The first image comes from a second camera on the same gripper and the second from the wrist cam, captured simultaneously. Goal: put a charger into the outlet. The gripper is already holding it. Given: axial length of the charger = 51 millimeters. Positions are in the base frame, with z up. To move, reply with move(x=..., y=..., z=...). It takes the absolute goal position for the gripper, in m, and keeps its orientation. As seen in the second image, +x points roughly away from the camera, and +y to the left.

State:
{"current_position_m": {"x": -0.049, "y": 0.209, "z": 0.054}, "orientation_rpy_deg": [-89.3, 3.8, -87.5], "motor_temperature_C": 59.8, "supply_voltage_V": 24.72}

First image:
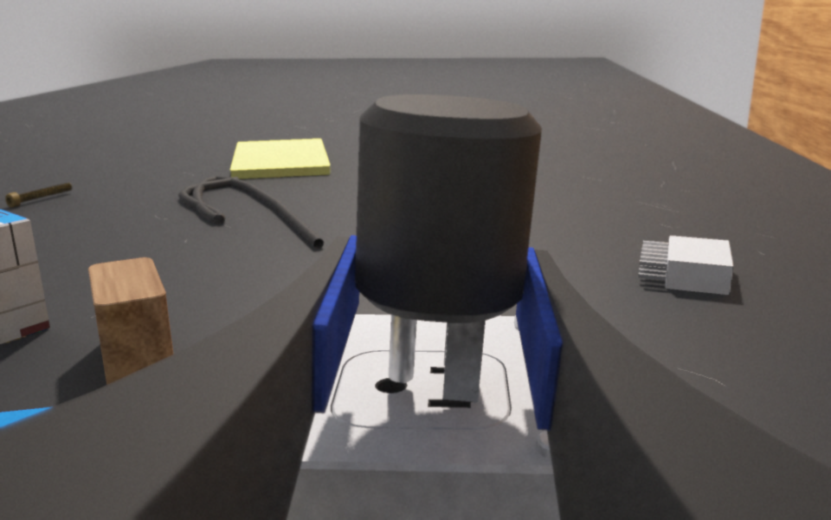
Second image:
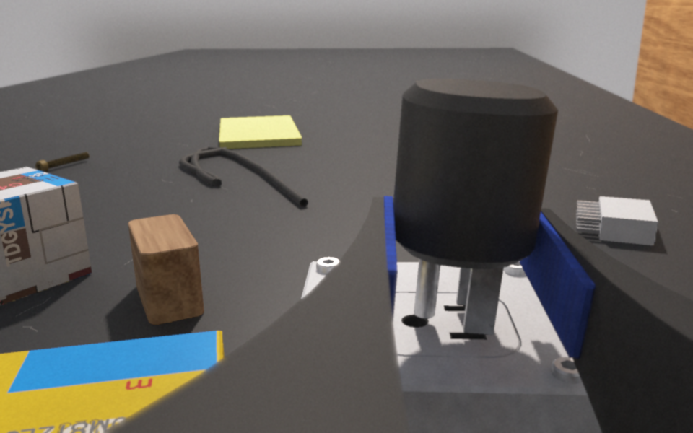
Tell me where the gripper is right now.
{"x": -0.049, "y": 0.209, "z": 0.054}
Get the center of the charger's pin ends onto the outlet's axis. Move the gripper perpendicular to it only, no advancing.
move(x=-0.048, y=0.211, z=0.054)
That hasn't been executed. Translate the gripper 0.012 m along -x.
move(x=-0.061, y=0.209, z=0.054)
